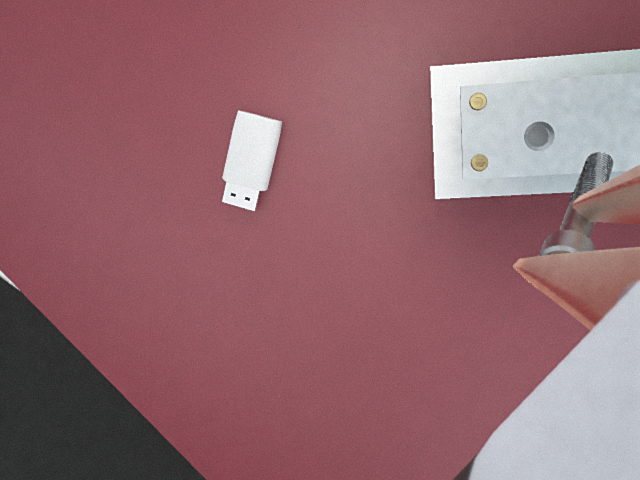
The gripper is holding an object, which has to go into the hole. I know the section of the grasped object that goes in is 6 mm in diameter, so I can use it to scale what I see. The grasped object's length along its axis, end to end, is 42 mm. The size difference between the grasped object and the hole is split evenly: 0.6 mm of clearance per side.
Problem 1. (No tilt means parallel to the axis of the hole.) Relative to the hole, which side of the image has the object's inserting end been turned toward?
Right
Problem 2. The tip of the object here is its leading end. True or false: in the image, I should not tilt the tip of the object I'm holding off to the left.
False
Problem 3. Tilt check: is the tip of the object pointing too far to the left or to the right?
right
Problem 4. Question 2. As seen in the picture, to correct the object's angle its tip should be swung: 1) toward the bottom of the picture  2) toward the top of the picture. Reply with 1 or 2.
1
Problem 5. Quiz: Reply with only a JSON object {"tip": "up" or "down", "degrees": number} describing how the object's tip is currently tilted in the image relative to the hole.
{"tip": "up", "degrees": 23}
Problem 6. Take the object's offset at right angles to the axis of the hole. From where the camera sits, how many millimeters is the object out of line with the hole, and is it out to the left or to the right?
1 mm, to the right
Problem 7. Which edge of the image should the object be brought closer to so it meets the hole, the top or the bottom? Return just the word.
top
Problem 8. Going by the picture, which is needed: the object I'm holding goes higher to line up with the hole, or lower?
higher
